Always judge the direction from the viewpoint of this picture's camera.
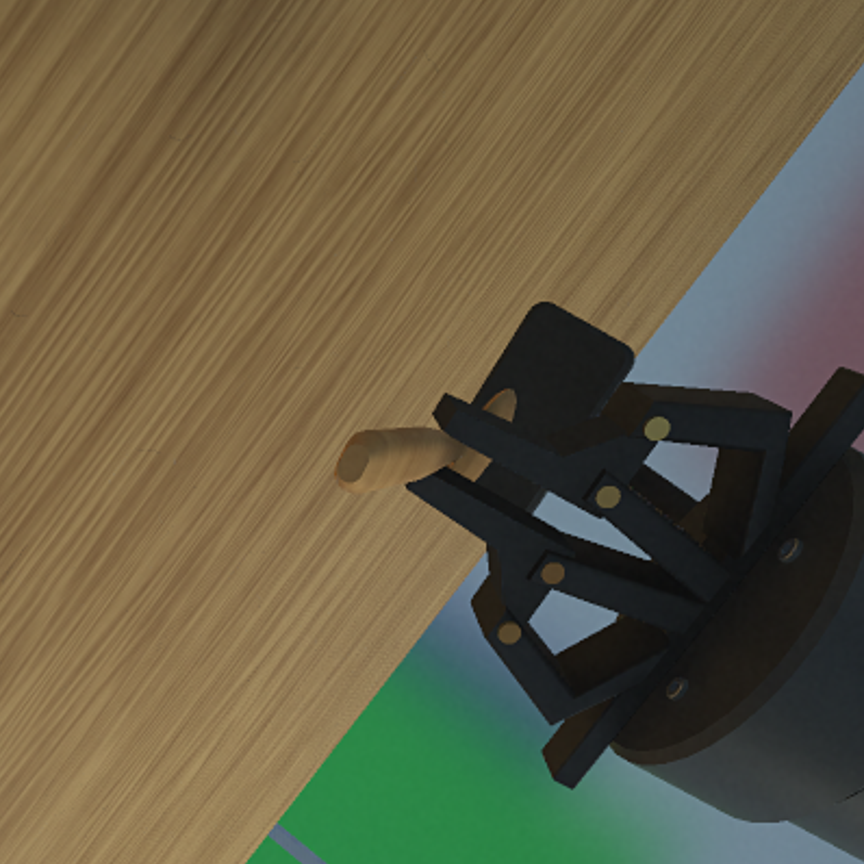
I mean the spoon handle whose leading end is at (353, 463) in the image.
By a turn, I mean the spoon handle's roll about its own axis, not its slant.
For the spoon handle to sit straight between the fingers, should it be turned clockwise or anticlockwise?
clockwise
